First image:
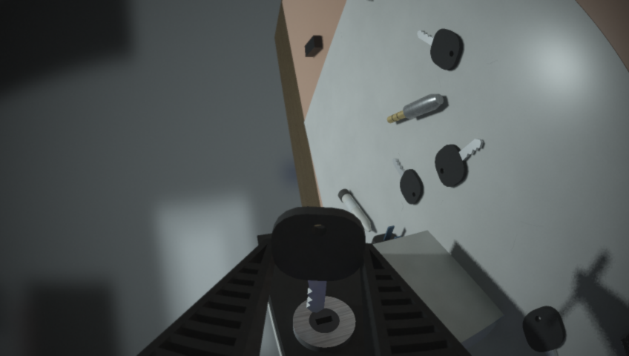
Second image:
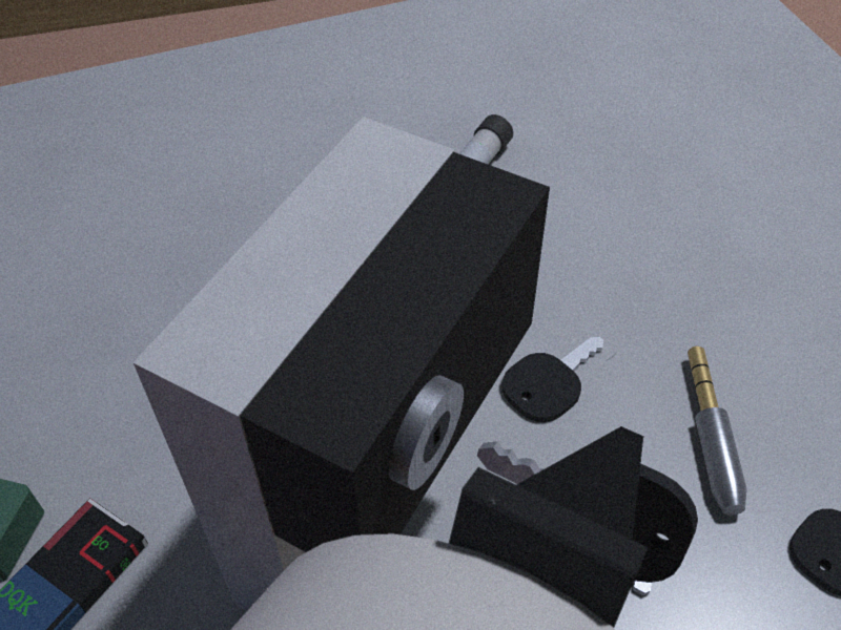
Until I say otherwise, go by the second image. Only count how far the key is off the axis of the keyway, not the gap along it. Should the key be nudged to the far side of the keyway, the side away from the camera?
Yes
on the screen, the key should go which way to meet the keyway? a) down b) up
a
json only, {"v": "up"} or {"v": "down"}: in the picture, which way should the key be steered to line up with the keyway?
{"v": "down"}
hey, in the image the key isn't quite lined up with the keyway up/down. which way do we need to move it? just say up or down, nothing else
down
